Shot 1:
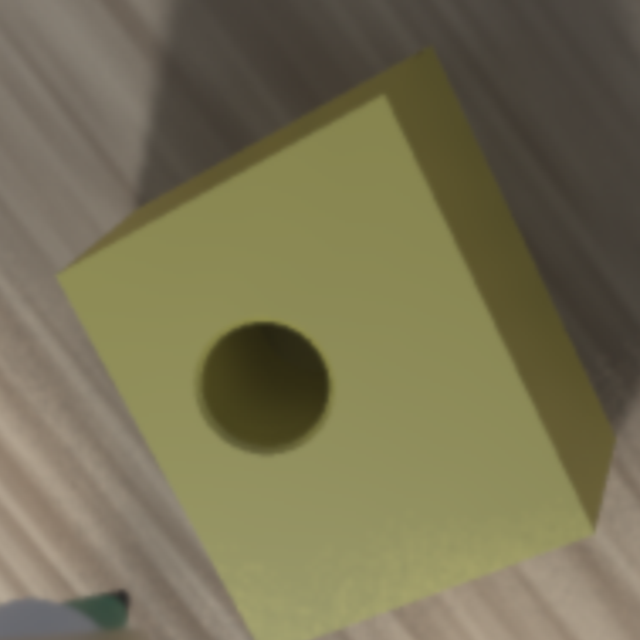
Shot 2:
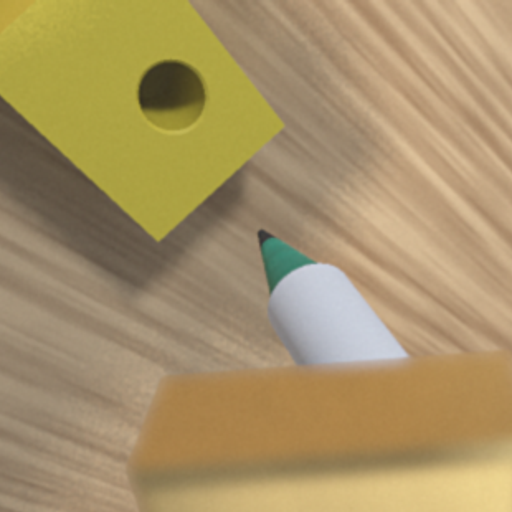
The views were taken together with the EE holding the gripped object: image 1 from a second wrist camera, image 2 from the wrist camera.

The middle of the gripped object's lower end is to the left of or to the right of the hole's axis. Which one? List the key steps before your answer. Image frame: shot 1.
Leading end at (122, 597), hole at (263, 387)
Gap along the axis ≈ 74.5 mm
Pushed straight in, it lands at (296, 354)
Its miss has a component of 30.0 px to the right
Scale that way ≈ 7.75 px/mm
Offset = 30.0 / 7.75 = 3.9 mm
Final answer: Right
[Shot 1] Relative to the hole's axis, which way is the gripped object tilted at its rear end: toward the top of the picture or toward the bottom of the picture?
Up
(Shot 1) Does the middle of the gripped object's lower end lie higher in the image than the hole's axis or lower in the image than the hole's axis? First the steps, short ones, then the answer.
Leading end at (122, 597), hole at (263, 387)
Gap along the axis ≈ 74.5 mm
Pushed straight in, it lands at (296, 354)
Its miss has a component of 36.4 px toward the top of the picture
Scale that way ≈ 7.52 px/mm
Offset = 36.4 / 7.52 = 4.8 mm
Final answer: Higher
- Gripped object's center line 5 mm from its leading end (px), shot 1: (107, 613)
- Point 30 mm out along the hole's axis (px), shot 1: (202, 469)
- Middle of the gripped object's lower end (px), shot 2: (261, 232)
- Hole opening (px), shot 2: (173, 97)
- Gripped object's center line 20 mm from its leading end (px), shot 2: (301, 289)
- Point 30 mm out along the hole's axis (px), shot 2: (208, 133)
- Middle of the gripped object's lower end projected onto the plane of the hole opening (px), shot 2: (161, 119)
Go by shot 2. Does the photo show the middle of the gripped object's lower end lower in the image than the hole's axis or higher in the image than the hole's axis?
Lower
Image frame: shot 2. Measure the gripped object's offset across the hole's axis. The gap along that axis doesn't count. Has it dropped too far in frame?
Yes
